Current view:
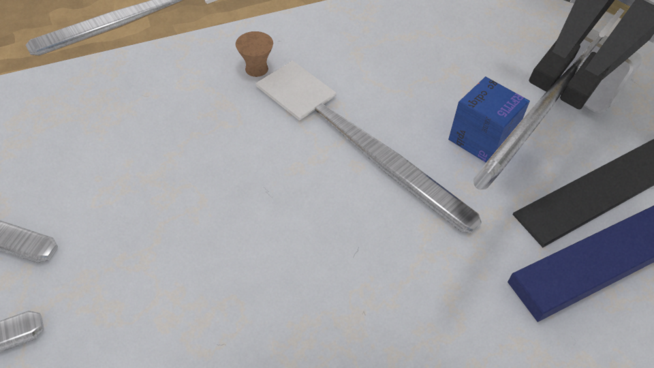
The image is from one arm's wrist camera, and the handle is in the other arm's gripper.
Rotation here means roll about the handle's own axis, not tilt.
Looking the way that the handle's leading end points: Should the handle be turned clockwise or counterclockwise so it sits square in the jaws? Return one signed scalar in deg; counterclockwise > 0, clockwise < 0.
-8

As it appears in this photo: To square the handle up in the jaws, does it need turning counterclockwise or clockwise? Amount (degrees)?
counterclockwise, 8°

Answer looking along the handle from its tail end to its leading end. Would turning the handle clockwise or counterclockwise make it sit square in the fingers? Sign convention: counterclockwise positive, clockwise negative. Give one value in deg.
-8
